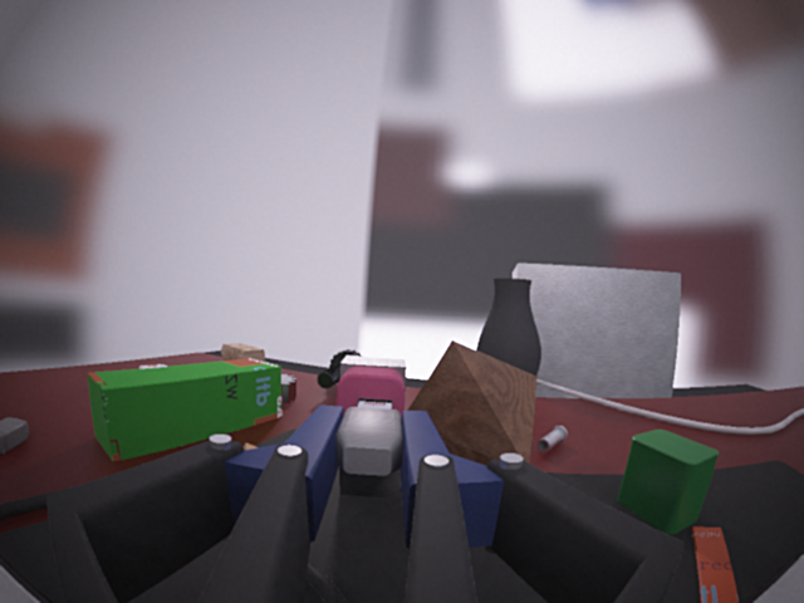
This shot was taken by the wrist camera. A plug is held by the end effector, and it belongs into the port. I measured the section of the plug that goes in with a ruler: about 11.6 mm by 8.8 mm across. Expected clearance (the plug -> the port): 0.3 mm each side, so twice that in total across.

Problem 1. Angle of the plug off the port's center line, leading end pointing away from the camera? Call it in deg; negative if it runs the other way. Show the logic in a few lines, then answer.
If it were straight, the plug would be seen about 18° from end-on
It's seen about 18° from end-on
Its tail end leans 18 - 18 = 0°
Answer: 0
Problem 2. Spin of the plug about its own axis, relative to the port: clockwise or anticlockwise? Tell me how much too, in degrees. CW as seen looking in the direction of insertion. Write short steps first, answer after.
Across its leading end, its midline runs from (359, 409) to (390, 411)
Matched to the port, that would run from (359, 409) to (390, 411)
So it's rolled about 0°
Answer: 0°
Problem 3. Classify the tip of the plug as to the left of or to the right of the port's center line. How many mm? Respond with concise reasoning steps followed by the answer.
Leading end at (375, 410), port at (374, 408)
Gap along the axis ≈ 2.5 mm
Pushed straight in, it lands at (375, 408)
Its miss has a component of 0.4 px to the right
Scale that way ≈ 2.66 px/mm
Offset = 0.4 / 2.66 = 0.2 mm
Answer: 0.2 mm right
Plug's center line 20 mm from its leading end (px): (372, 429)
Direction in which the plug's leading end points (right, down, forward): [-0.05, 0.03, 1.00]
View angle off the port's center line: 18°
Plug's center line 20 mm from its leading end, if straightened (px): (372, 429)
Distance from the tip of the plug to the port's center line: 0.2 mm
